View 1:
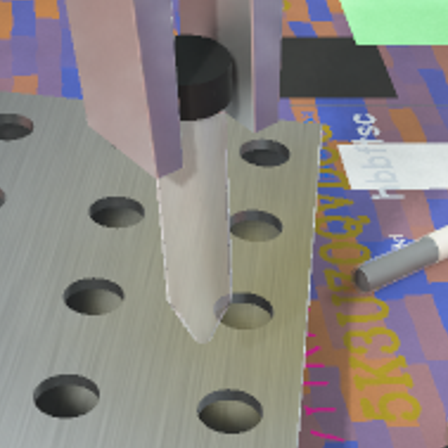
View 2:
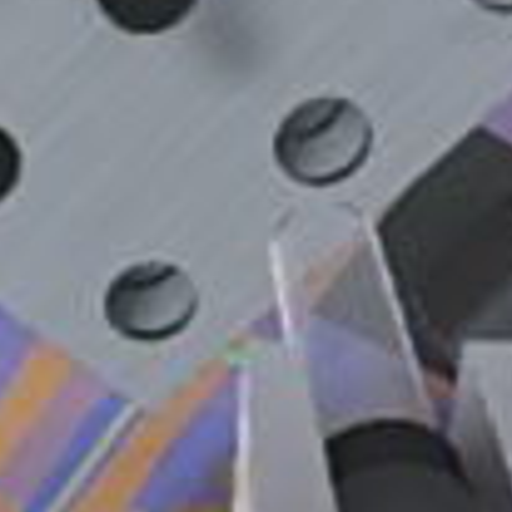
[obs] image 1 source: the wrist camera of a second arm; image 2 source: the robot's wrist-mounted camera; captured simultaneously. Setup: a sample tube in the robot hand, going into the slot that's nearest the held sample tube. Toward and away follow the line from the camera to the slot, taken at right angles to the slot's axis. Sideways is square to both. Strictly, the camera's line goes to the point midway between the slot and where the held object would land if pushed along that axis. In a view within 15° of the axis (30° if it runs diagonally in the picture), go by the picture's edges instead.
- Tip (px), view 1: x=202, y=338
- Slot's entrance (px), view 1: x=230, y=411
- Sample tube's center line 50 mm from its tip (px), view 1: x=189, y=134
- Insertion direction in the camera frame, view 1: [-0.09, 0.72, 0.69]
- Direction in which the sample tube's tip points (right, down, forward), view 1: [-0.02, 0.67, 0.74]
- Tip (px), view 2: x=312, y=201
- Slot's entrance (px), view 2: x=323, y=142
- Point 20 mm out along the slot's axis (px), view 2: x=356, y=205
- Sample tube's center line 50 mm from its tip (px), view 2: x=369, y=431
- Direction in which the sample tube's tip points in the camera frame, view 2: [0.00, -0.52, 0.85]
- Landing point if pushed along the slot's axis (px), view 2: x=278, y=130
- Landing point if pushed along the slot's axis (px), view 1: x=199, y=417
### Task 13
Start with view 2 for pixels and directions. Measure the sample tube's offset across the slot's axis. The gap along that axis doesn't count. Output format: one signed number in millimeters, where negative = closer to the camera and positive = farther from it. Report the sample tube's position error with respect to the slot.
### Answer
-5.1
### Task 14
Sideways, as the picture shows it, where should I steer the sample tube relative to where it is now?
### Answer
Further right
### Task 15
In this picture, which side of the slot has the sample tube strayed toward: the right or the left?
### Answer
It has strayed toward the left.
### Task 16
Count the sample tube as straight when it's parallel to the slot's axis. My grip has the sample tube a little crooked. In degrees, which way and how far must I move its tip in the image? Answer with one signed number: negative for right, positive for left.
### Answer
5°
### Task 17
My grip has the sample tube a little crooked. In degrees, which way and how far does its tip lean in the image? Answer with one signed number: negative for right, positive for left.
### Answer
-5°
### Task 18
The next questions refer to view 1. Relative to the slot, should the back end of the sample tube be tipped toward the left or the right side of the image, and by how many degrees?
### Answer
Toward the right side, 4 degrees
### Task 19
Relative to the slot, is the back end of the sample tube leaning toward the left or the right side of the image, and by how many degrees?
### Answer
Toward the left side, 4 degrees
